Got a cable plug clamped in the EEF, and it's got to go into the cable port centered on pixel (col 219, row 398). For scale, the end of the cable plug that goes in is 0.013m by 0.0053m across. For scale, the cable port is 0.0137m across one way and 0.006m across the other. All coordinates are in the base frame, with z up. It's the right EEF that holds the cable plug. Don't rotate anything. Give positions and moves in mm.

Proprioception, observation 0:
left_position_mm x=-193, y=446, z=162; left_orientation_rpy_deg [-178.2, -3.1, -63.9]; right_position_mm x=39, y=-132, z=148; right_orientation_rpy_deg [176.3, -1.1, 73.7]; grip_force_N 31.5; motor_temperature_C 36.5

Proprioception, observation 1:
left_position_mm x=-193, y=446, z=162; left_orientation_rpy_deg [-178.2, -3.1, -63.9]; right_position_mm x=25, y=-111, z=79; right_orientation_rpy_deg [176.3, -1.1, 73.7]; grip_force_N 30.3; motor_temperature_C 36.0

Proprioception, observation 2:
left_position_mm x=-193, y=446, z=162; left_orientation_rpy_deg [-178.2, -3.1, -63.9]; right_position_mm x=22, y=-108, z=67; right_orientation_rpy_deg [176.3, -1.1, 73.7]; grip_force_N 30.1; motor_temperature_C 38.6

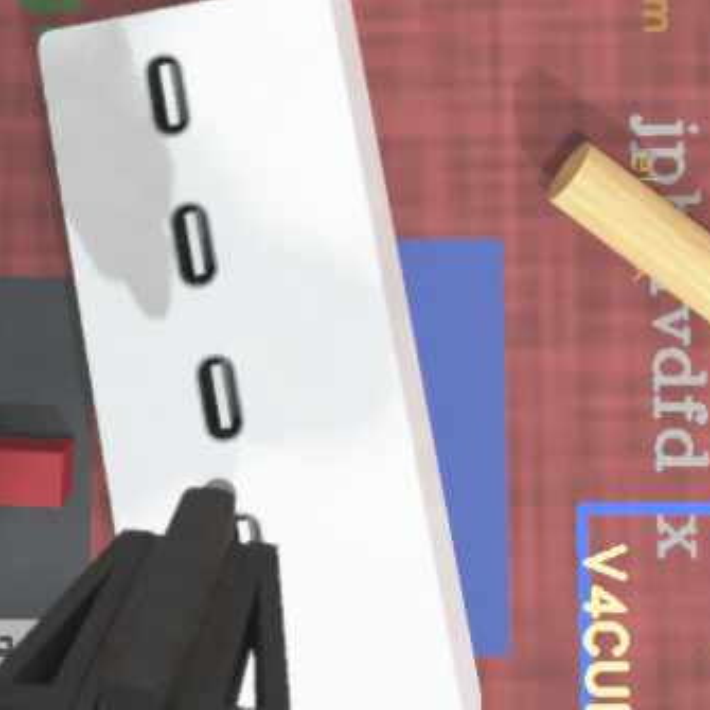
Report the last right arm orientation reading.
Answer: [176.3, -1.1, 73.7]
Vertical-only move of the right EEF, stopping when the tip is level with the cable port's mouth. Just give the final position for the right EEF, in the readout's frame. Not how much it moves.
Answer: x=22, y=-108, z=47
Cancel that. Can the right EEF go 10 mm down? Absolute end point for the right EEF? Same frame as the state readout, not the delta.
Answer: x=22, y=-108, z=57
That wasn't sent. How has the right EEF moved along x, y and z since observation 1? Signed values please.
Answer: x=-3, y=3, z=-12
